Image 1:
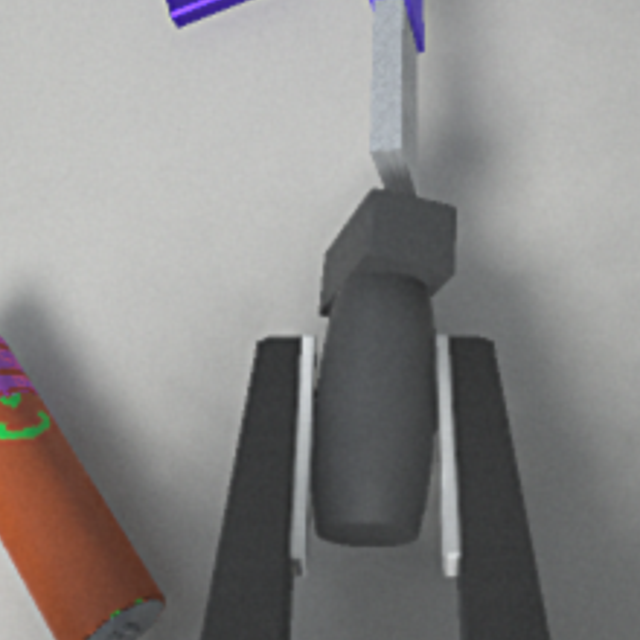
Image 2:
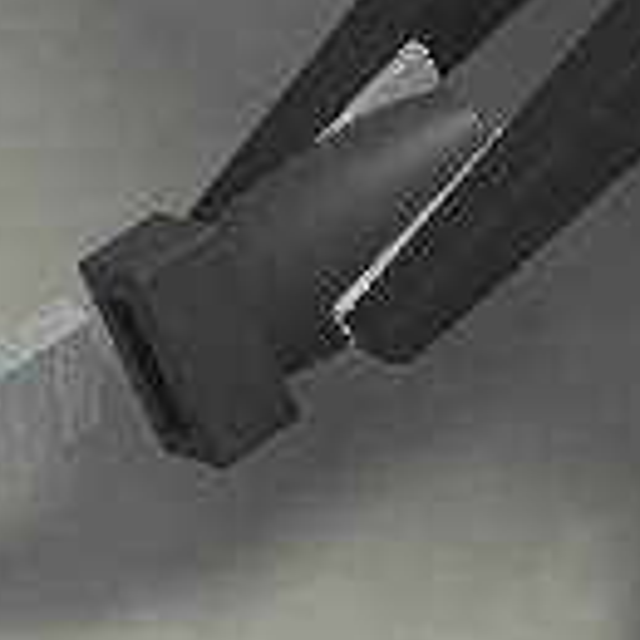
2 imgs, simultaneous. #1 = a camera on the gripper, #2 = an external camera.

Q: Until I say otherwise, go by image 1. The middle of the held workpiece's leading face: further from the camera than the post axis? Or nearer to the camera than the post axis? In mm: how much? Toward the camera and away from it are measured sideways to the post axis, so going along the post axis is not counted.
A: Further, 4.8 mm

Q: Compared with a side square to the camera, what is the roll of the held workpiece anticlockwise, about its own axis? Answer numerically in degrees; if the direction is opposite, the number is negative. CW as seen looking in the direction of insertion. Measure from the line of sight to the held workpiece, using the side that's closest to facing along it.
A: -18

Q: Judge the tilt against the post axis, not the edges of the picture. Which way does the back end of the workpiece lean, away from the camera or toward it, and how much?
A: Toward the camera, 2 degrees.

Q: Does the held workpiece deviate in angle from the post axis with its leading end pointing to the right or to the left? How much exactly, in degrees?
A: Right, 3°

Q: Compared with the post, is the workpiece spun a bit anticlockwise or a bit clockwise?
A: clockwise

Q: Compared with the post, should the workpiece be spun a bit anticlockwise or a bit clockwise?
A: anticlockwise

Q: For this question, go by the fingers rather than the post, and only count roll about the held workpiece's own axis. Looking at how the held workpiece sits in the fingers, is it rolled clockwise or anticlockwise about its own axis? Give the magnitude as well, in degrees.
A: Clockwise, 19°
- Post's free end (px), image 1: (394, 175)
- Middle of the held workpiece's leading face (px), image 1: (387, 231)
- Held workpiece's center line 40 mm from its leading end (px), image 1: (366, 530)
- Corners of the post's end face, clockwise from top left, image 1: (369, 151), (400, 148), (417, 197), (388, 199)
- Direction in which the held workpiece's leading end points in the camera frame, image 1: [0.07, -0.87, 0.50]
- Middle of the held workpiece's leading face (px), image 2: (148, 366)
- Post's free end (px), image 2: (83, 357)
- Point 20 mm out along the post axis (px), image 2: (243, 252)
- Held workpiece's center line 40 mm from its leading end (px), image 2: (466, 158)
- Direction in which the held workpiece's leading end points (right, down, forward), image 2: [-0.77, 0.50, -0.40]
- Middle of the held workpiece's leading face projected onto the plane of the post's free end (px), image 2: (98, 400)
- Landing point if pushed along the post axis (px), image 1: (388, 191)
